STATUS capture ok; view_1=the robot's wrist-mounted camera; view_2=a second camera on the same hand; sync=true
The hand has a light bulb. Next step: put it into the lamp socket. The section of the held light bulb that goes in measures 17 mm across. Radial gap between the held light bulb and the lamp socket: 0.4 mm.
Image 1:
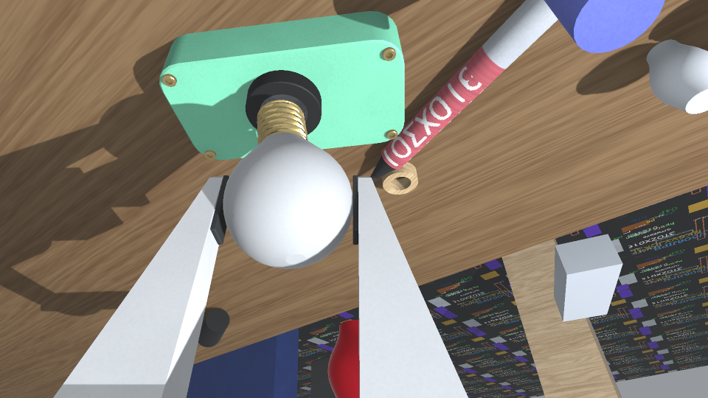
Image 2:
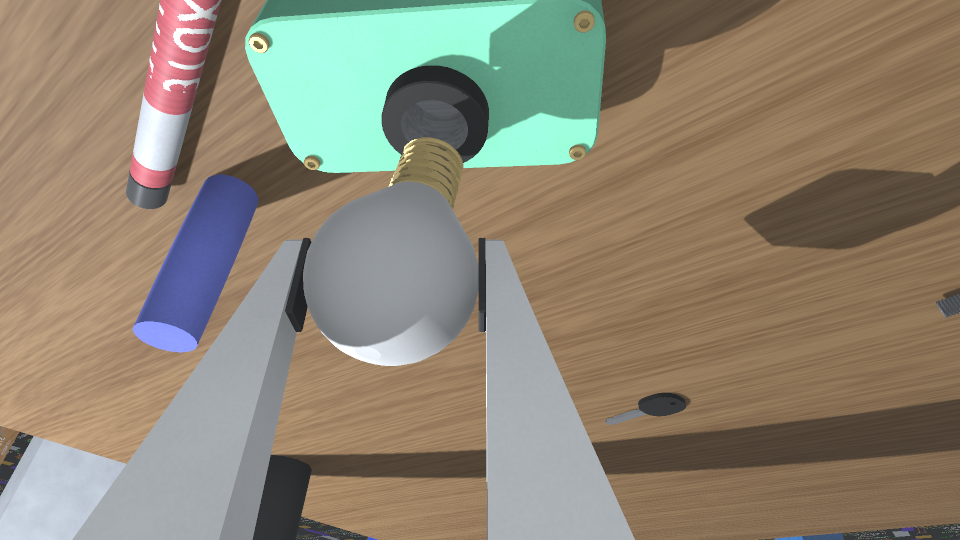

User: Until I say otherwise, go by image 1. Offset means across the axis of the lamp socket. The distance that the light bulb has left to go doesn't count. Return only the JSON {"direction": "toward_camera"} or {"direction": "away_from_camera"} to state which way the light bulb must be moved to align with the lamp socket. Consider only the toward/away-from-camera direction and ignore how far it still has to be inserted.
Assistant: {"direction": "away_from_camera"}
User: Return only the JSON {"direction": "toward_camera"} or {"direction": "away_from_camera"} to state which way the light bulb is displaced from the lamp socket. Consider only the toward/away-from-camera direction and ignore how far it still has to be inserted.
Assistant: {"direction": "toward_camera"}
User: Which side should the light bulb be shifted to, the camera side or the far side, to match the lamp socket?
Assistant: The far side, 4.6 mm.
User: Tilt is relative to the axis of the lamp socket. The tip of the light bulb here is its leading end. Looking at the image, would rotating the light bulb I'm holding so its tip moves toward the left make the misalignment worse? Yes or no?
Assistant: Yes
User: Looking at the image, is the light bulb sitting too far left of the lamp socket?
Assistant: Yes
